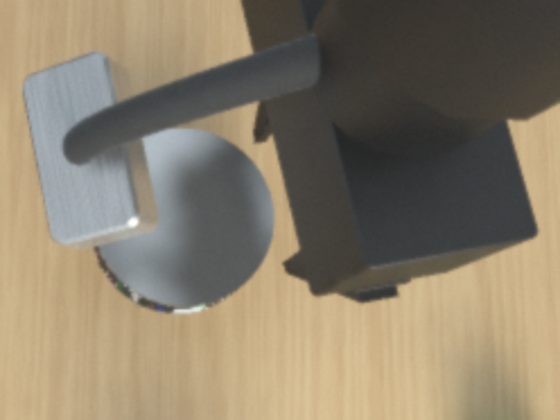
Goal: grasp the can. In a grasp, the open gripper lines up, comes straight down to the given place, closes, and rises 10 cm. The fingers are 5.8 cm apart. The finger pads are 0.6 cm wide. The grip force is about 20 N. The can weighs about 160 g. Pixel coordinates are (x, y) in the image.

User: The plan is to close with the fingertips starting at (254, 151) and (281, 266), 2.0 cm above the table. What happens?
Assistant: It slips out as the fingers close.
